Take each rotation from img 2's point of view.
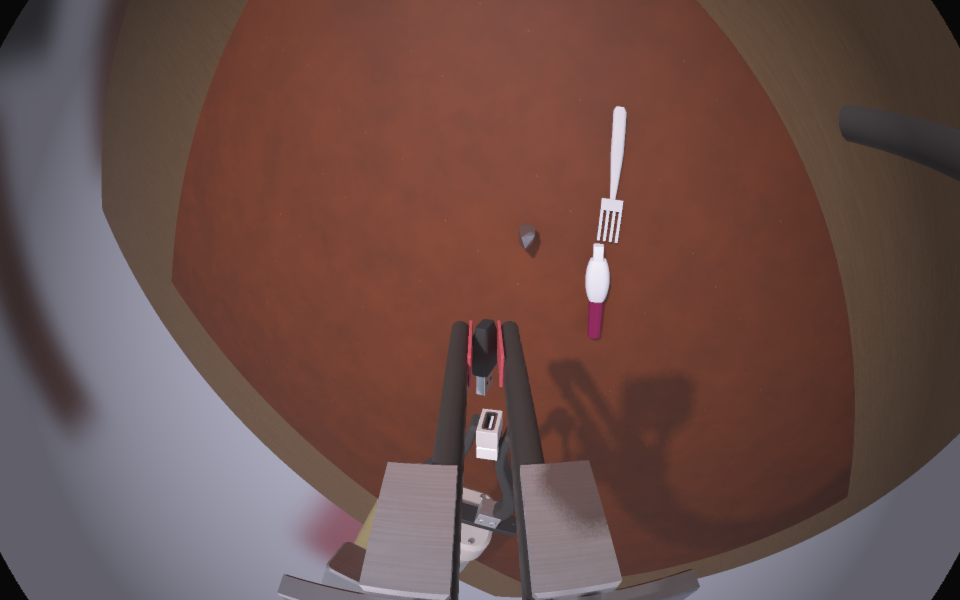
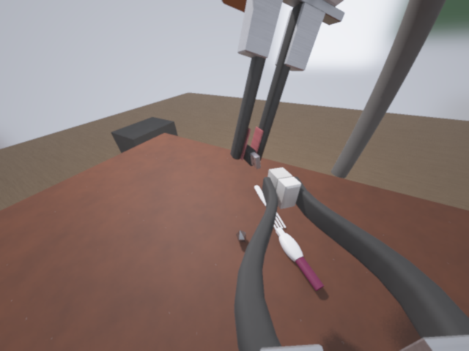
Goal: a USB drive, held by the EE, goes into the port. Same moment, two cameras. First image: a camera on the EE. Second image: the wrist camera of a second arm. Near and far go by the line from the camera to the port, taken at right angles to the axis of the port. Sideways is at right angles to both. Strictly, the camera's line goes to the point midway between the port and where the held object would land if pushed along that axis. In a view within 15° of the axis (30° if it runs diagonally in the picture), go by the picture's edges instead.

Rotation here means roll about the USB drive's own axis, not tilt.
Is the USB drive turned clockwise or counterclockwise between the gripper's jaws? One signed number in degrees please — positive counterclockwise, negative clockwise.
22
